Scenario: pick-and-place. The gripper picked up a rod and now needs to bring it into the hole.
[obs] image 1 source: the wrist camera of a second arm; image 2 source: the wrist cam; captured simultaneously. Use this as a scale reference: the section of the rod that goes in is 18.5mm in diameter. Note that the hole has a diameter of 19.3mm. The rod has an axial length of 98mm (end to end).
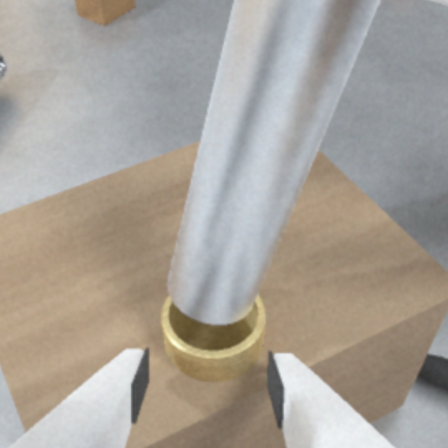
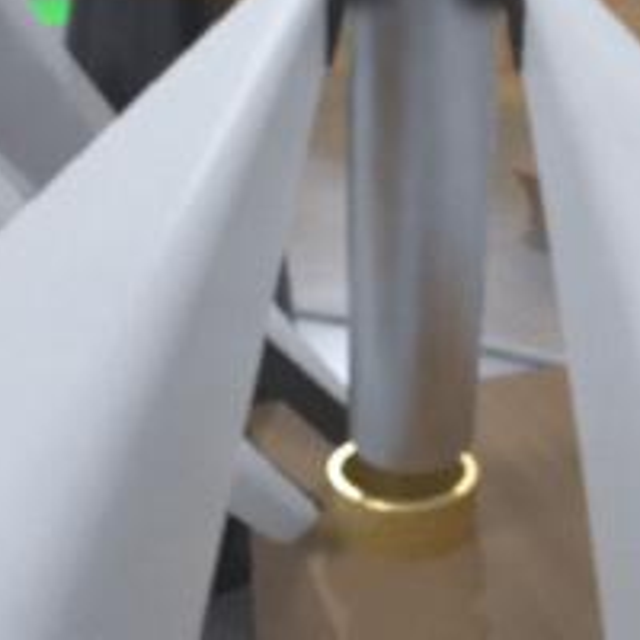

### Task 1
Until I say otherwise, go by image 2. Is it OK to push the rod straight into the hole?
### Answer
No. Swing the rod's upper end 14° away from the camera, pivoting on its lower end. Move the rod 1.1 mm left. Then guide it straight in.
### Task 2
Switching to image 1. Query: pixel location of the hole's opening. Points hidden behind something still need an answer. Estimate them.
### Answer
(213, 313)
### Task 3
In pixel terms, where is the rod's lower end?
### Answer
(211, 289)
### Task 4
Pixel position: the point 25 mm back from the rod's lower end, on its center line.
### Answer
(241, 196)
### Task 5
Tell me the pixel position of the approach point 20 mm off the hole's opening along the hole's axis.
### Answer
(211, 249)
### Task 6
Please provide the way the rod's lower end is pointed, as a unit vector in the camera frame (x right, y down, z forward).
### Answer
[-0.18, 0.64, 0.75]
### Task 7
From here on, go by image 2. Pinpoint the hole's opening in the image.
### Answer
(402, 468)
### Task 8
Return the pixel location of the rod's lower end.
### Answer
(411, 430)
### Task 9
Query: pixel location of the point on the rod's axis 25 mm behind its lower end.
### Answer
(416, 297)
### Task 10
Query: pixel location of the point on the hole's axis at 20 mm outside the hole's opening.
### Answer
(405, 352)
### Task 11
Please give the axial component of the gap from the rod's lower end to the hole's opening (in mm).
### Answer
6.8
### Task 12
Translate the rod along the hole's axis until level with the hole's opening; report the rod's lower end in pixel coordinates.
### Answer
(410, 468)
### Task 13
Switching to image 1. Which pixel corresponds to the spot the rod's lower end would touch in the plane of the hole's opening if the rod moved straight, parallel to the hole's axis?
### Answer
(211, 309)
